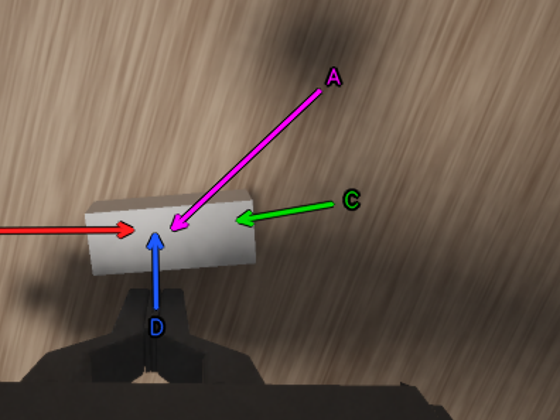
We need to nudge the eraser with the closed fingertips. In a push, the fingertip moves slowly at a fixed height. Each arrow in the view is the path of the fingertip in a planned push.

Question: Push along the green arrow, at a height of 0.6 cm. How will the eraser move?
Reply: It slides along with almost no turn.
